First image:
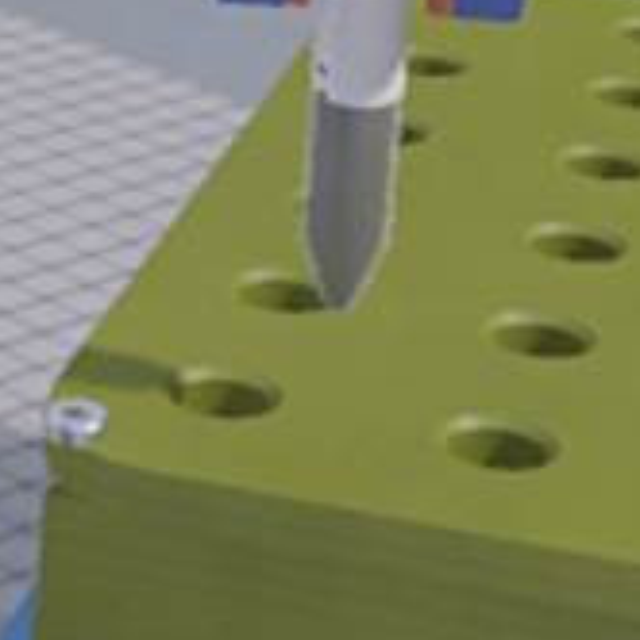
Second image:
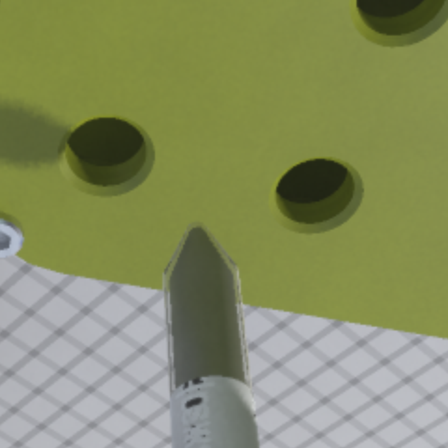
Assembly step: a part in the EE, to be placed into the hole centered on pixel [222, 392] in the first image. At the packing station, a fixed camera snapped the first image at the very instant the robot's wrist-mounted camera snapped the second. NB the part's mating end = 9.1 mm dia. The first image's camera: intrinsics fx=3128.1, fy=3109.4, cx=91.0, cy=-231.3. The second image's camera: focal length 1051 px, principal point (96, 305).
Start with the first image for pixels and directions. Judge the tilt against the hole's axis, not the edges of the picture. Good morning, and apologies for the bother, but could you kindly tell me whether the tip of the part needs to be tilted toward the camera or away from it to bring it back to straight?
Toward

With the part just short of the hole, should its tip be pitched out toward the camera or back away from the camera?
Out toward the camera

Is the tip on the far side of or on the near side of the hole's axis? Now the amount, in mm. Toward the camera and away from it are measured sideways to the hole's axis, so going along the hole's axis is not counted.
2.6 mm to the near side
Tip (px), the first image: (337, 311)
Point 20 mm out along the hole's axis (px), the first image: (236, 215)
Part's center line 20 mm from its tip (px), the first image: (352, 141)
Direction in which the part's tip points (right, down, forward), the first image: [-0.04, 0.93, 0.38]
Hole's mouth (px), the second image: (106, 156)
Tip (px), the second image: (196, 227)
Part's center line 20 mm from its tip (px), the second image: (207, 354)
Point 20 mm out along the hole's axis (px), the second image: (108, 251)
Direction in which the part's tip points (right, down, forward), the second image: [0.00, -0.76, 0.65]
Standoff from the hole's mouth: 11.6 mm
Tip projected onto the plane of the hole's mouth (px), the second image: (189, 175)
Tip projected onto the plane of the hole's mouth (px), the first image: (328, 413)
